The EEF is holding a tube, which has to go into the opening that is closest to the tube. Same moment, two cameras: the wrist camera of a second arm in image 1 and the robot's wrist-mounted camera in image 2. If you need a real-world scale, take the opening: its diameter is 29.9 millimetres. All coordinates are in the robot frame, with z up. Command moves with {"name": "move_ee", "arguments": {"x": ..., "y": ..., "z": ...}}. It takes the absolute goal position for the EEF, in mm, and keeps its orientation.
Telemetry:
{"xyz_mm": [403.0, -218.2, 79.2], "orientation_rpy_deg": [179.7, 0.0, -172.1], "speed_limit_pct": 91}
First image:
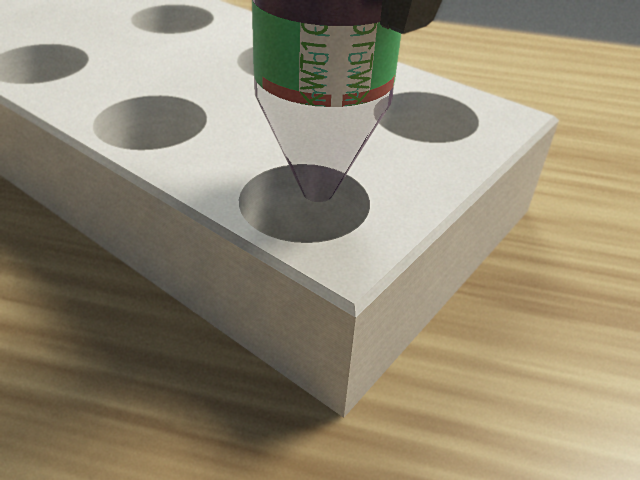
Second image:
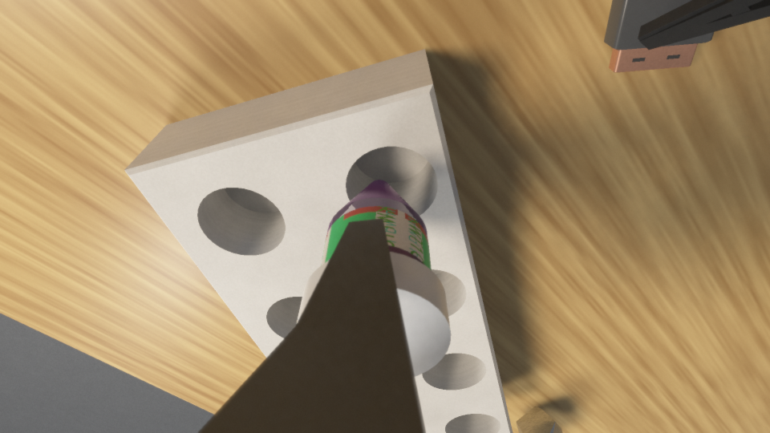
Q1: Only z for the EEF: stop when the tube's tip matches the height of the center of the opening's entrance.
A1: {"name": "move_ee", "arguments": {"x": 403.0, "y": -218.2, "z": 79.0}}

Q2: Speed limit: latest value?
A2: 91%

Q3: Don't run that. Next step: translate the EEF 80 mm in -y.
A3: {"name": "move_ee", "arguments": {"x": 403.0, "y": -298.2, "z": 79.2}}
